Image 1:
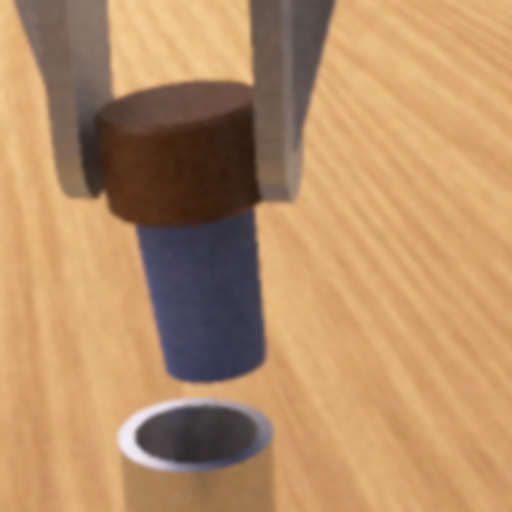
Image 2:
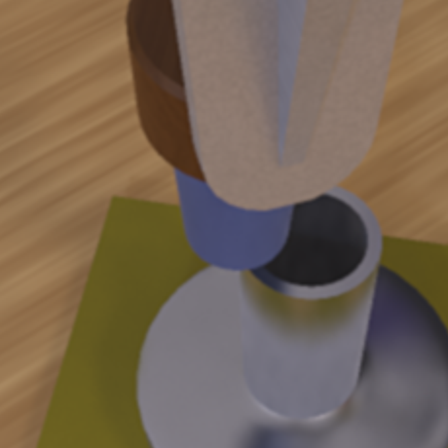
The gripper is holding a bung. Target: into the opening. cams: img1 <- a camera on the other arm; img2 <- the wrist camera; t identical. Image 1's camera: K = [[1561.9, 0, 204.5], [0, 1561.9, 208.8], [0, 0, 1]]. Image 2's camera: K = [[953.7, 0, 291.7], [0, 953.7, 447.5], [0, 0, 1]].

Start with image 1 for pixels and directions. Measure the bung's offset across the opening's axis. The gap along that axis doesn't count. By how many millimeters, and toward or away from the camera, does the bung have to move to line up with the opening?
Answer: 12 mm toward the camera.
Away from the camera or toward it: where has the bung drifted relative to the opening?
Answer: Away from it
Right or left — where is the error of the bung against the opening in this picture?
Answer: Right
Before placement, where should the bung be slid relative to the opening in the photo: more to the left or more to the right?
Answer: It should be slid more to the left.
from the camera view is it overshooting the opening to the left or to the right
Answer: to the right
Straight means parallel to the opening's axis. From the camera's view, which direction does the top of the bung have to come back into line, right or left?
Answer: Right
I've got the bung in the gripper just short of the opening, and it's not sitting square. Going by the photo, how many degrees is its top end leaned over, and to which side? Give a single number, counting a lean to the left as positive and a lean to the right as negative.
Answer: 5°
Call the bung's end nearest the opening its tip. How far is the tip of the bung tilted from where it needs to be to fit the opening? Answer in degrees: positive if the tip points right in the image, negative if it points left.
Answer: +5°
